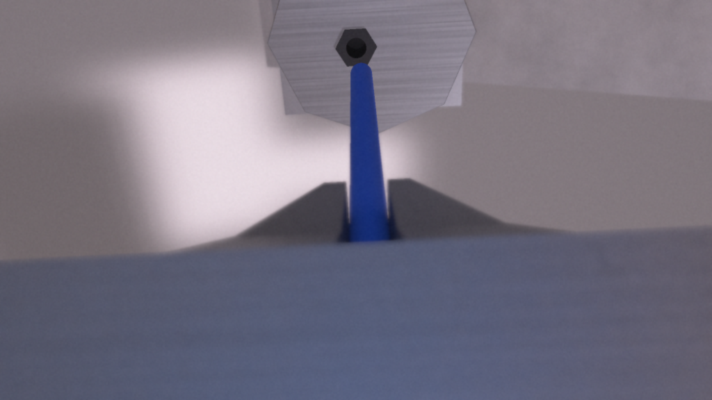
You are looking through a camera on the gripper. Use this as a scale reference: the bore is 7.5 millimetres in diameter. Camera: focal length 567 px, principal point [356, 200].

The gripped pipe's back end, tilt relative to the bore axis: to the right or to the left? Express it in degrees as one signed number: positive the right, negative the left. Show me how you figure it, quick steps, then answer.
Leading end at [361, 73]
50 mm back along its center line: [364, 133]
If it were straight, that would be at [364, 133]
The difference has a component of 0.0 px to the left
At about 4.28 px/mm, that's 0.0 / 4.28 = 0.0 mm
Its back end leans asin(0.0 / 50) = 0° that way
Answer: 0

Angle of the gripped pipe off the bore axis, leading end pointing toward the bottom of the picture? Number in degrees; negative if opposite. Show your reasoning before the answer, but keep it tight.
Leading end at [361, 73]
50 mm back along its center line: [364, 133]
If it were straight, that would be at [364, 133]
The difference has a component of 0.0 px toward the top of the picture
At about 3.99 px/mm, that's 0.0 / 3.99 = 0.0 mm
Its back end leans asin(0.0 / 50) = 0° that way
Answer: 0

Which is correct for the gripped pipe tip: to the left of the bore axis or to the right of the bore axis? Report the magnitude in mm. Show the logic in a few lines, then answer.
Leading end at [361, 73], bore at [356, 48]
Gap along the axis ≈ 33.9 mm
Pushed straight in, it lands at [359, 47]
Its miss has a component of 3.6 px to the right
Scale that way ≈ 2.75 px/mm
Offset = 3.6 / 2.75 = 1.3 mm
Answer: 1.3 mm right

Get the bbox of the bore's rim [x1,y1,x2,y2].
[346, 37, 366, 58]

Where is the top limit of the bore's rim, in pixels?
[356, 37]

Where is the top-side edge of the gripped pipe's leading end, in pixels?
[361, 62]

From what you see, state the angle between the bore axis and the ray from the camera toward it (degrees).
14

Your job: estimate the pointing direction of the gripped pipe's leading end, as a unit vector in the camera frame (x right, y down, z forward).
[-0.01, -0.48, 0.88]

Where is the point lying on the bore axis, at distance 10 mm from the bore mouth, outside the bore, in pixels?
[356, 55]
